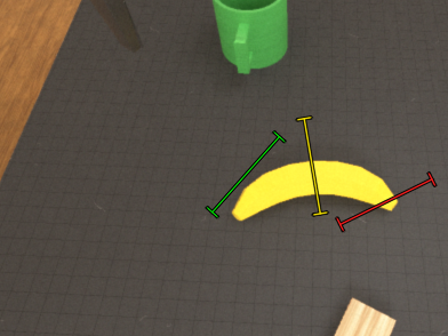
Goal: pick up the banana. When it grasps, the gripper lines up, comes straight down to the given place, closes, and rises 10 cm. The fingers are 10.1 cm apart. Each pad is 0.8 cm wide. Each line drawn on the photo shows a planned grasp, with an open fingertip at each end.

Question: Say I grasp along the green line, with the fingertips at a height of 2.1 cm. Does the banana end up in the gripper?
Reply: No.
